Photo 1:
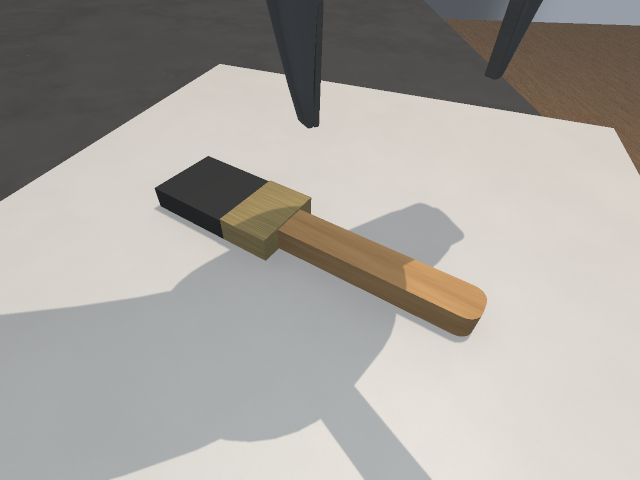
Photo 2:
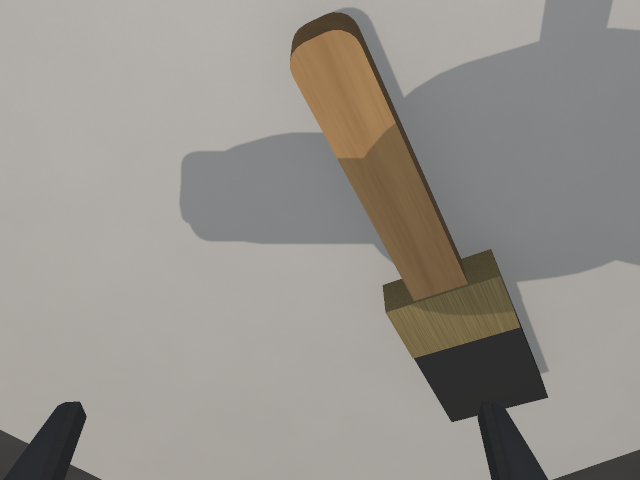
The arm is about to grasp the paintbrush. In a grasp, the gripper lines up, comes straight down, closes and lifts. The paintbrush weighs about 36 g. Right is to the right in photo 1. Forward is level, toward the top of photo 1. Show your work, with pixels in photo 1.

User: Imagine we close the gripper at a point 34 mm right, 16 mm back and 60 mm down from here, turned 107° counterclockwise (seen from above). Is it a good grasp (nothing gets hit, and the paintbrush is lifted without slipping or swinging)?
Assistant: Open fingertips: [382, 198] and [563, 289]
Their height above the table: 7 mm
Way in: clear.
Between the pads: nothing. They close 25 mm to the side of it.
Answer: No
